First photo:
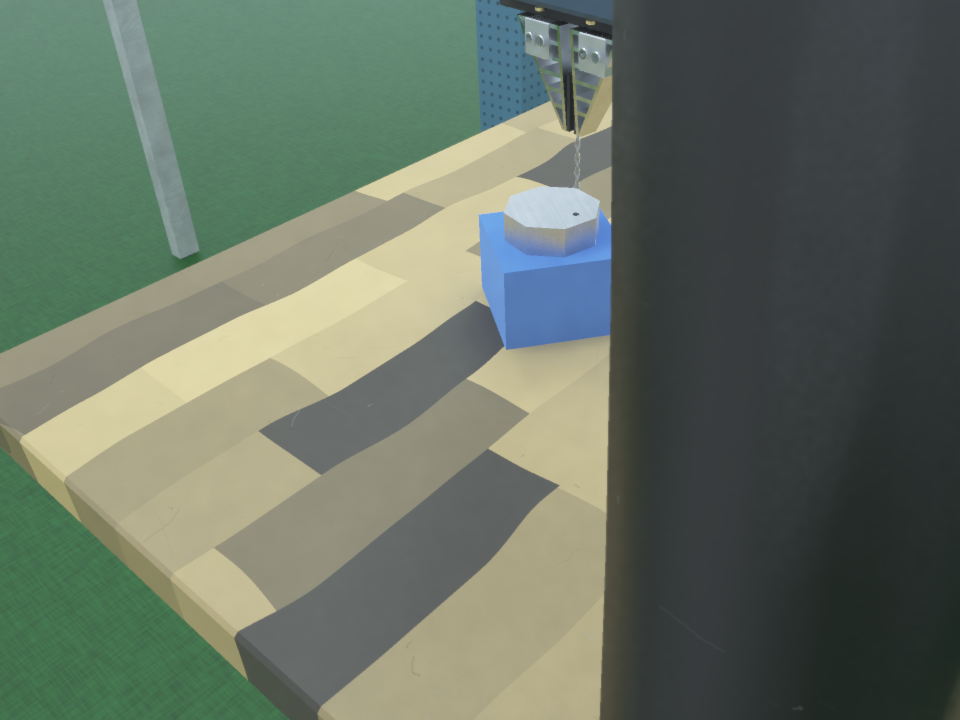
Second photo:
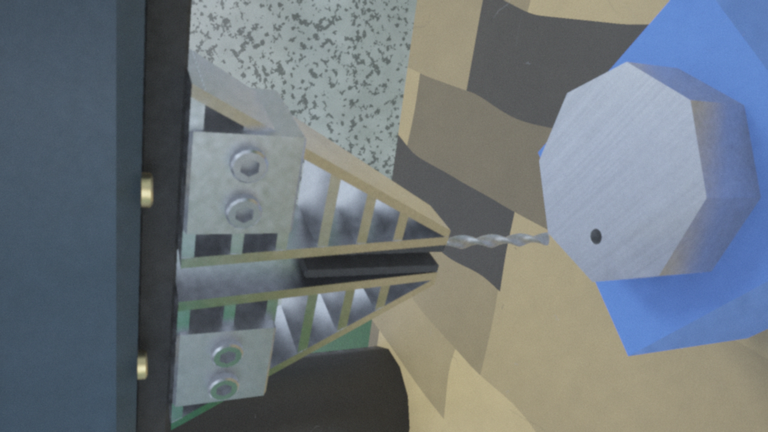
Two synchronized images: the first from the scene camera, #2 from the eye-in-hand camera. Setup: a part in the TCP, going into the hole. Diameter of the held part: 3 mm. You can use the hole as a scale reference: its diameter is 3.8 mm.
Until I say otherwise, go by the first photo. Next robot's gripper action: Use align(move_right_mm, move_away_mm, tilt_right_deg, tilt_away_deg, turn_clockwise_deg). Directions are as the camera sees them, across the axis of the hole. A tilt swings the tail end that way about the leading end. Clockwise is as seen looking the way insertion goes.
align(-0.1, 0.0, 0, 0, 0)
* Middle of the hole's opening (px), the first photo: (575, 214)
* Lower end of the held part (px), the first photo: (576, 188)
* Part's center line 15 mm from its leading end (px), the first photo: (577, 160)
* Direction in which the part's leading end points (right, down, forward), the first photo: [0.04, 0.81, 0.59]
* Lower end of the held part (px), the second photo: (547, 239)
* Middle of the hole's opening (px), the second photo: (595, 236)
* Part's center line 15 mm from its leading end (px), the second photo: (492, 240)
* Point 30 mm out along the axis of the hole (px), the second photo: (490, 240)
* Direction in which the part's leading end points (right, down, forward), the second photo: [0.91, -0.01, 0.41]
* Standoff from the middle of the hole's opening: 14.5 mm
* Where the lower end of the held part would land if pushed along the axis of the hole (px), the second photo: (595, 237)
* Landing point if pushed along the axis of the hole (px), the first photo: (576, 214)
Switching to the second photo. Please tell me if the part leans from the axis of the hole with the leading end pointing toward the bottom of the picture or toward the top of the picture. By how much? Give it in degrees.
0 deg
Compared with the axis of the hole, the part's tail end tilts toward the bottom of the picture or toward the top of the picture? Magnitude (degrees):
0 deg
